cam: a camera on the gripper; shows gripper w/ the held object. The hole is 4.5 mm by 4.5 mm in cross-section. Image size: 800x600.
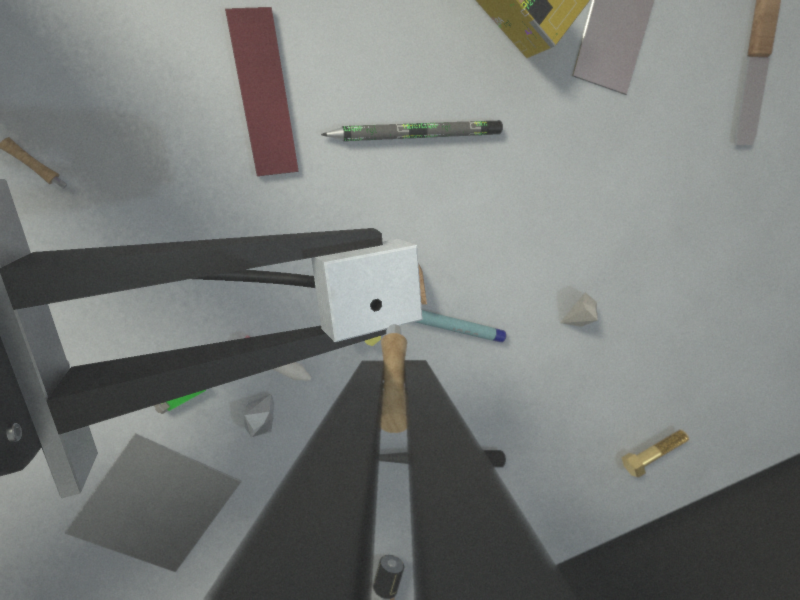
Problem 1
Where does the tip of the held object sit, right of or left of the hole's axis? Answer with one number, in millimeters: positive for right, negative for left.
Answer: -4.3
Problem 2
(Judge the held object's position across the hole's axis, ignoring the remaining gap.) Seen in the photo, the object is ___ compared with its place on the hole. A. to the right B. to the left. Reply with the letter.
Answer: B
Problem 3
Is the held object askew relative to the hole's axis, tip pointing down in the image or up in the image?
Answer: Up
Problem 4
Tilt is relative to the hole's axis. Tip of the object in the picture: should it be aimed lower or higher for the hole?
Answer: lower
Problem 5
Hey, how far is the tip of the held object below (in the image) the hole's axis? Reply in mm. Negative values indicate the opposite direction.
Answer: 0.3
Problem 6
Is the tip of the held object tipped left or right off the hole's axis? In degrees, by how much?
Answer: 23° right
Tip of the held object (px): (394, 328)
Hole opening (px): (376, 305)
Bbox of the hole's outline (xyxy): [370, 298, 382, 311]
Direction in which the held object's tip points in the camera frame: [-0.01, -0.63, 0.78]
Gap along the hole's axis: 23.7 mm
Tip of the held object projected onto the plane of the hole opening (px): (364, 307)
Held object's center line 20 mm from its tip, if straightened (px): (426, 351)
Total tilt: 34°
